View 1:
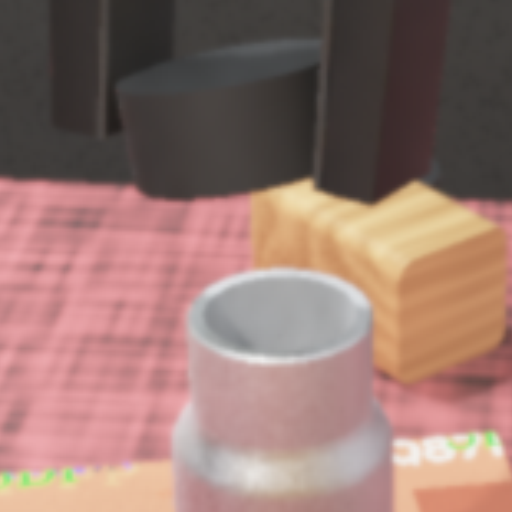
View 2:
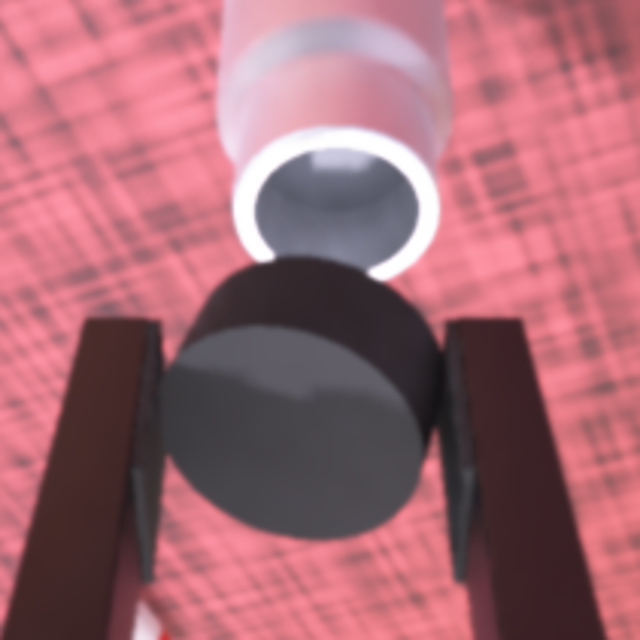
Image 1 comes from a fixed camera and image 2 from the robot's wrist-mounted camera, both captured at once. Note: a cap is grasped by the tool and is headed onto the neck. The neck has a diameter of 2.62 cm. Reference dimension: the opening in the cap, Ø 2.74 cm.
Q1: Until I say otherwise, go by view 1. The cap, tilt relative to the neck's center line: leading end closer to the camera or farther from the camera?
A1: closer
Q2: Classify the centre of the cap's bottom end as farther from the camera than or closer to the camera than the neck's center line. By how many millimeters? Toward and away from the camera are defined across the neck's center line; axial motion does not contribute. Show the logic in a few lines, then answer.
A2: View 1: leading end at (248, 169), neck at (280, 312)
View 2: leading end at (319, 364), neck at (336, 213)
Let g be the gap along the axis, d the offset away from view 1's camera, and s the offset to the right in view 1
s ≈ -3.8 mm
In view 1 it looks 19.2 mm out along the axis: 0.87 g + 0.49 d = 19.2
In view 2 it looks 17.5 mm out along the axis: 0.63 g - 0.67 d - 0.38 s = 17.5
Solving: g = 23.3 mm, d = -2.1 mm
Final answer: 2.1 mm closer
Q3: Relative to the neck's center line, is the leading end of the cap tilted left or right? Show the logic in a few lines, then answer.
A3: Leading end at (248, 169)
10 mm back along its center line: (235, 96)
If it were straight, that would be at (246, 101)
The difference has a component of 11.4 px left
At about 7.57 px/mm, that's 11.4 / 7.57 = 1.5 mm
Its rear end leans asin(1.5 / 10) = 9° that way, so its leading end points right
Final answer: right
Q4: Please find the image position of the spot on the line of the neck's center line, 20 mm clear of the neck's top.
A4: (277, 183)
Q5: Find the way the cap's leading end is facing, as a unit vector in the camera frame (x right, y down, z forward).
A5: [0.17, 0.94, 0.29]
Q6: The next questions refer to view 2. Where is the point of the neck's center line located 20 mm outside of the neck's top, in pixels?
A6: (338, 322)
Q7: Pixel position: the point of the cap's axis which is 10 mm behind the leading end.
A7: (297, 416)
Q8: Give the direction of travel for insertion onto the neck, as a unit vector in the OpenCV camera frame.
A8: [0.01, -0.74, 0.67]
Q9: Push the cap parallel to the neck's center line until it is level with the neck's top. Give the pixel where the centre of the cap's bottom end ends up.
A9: (319, 236)
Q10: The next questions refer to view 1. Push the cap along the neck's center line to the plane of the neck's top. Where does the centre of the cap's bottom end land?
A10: (253, 320)
